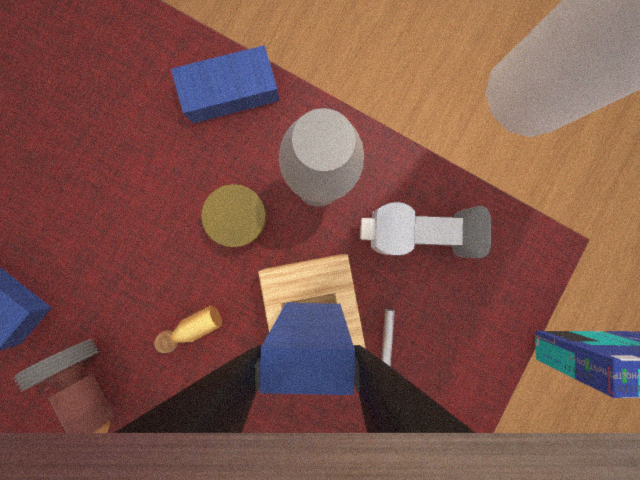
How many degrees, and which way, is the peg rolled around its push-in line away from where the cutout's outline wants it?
11.7° clockwise.
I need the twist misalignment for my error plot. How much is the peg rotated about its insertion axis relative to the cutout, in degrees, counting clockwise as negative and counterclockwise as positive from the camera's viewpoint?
-11.7°
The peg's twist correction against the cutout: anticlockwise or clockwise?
The twist correction is anticlockwise.
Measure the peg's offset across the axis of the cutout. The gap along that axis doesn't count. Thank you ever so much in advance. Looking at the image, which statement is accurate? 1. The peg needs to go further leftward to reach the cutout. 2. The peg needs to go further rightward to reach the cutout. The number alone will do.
1
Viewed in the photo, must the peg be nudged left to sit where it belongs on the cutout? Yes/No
Yes
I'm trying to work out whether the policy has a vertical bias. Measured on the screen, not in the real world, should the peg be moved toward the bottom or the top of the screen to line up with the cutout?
Bottom
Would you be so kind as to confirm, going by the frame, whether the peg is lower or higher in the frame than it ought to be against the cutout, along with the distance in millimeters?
Higher, 1.7 mm
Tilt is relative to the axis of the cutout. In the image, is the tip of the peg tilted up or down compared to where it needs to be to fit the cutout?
up
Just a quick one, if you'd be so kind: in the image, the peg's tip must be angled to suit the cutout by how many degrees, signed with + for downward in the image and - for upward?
+1.8°
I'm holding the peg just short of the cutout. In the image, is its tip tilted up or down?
Up
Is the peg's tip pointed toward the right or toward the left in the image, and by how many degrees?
Toward the right, 2.0°
